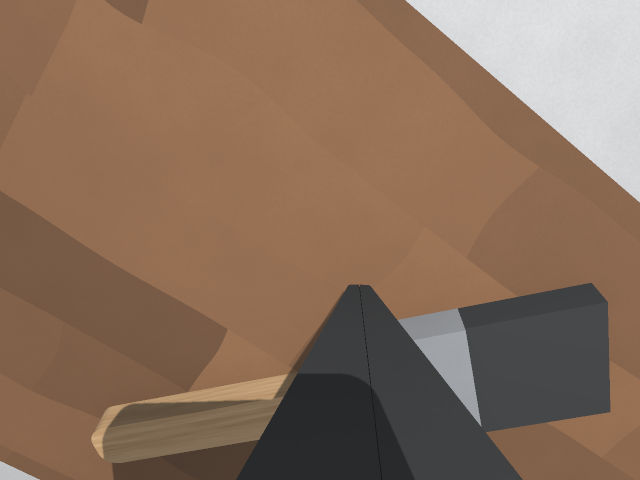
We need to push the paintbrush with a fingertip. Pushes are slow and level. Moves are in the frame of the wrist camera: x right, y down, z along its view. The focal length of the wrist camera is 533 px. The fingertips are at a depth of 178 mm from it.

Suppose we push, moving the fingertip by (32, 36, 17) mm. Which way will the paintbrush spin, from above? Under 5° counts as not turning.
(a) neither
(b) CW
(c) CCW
b
